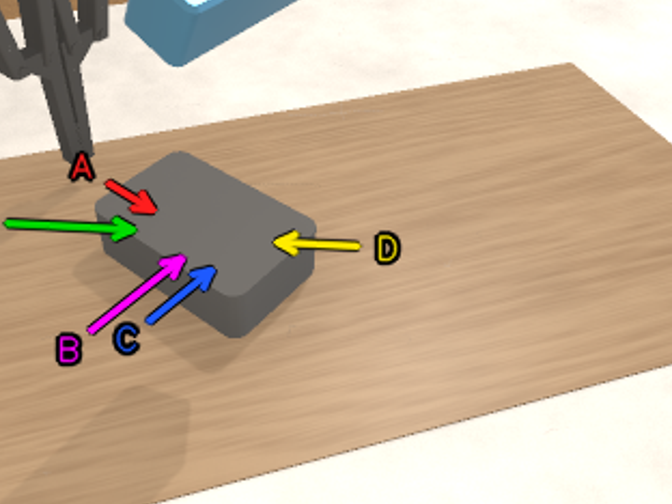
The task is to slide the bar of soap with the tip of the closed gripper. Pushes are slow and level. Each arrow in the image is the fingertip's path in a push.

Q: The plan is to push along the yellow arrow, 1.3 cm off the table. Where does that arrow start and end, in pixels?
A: From (357, 246) to (277, 242)

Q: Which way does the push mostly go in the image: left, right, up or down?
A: left

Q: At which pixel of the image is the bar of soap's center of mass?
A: (204, 236)

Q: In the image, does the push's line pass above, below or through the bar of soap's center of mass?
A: Through it

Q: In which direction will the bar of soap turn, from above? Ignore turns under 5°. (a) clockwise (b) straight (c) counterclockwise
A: b
